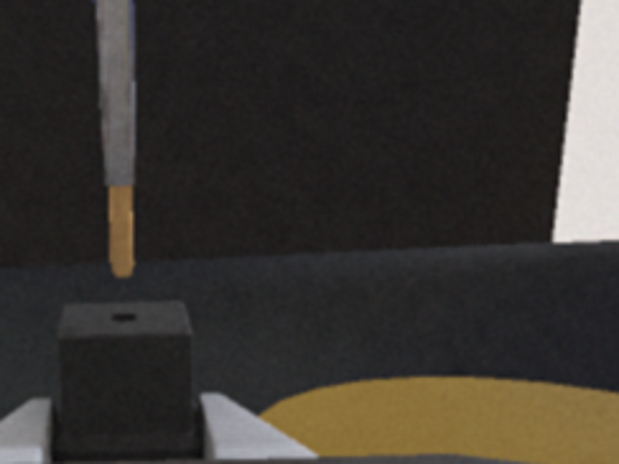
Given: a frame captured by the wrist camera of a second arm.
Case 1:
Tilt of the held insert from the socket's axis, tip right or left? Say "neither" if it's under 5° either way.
neither

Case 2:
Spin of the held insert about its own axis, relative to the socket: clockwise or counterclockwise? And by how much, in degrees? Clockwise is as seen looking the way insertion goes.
Hard to tell from this view: probably between 22° clockwise and 13° counterclockwise. I'd look again from closer, or from another side.

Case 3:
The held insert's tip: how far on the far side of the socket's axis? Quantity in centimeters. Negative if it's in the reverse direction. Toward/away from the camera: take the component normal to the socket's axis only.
0.0

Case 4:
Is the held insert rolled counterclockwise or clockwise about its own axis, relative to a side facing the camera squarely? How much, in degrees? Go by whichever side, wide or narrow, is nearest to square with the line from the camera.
Unclear from this view: somewhere between 29° clockwise and 5° counterclockwise. A closer look or another angle would help.
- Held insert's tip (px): [122, 274]
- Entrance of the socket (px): [123, 317]
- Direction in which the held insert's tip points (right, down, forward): [0.04, 0.96, 0.28]
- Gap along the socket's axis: 0.6 cm
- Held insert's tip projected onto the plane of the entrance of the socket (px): [123, 317]
